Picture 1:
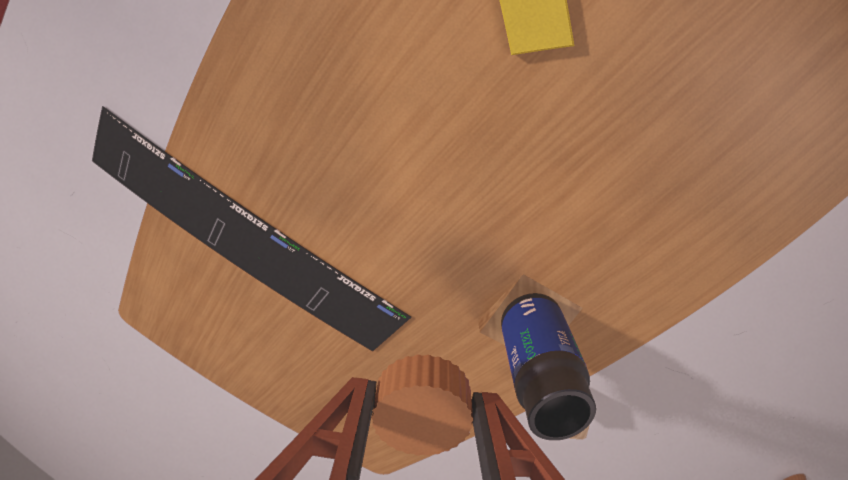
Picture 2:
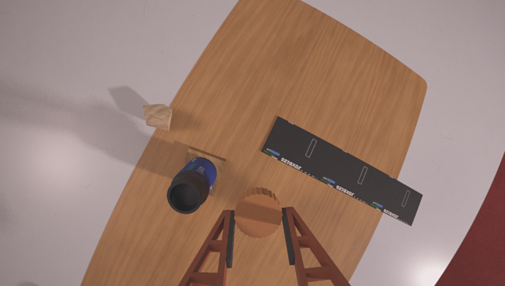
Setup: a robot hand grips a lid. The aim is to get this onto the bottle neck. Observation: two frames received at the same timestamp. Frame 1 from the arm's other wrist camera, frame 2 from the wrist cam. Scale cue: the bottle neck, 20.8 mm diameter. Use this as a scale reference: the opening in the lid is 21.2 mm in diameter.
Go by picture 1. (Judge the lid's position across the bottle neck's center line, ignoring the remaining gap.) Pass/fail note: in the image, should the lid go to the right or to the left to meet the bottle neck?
To the right
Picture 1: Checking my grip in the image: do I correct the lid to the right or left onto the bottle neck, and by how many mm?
Right, 37 mm
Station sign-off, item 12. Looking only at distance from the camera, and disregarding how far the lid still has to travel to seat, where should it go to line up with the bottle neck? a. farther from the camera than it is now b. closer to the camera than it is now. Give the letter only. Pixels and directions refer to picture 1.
a
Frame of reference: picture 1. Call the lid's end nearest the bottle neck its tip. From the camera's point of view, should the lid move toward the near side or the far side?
Toward the far side.
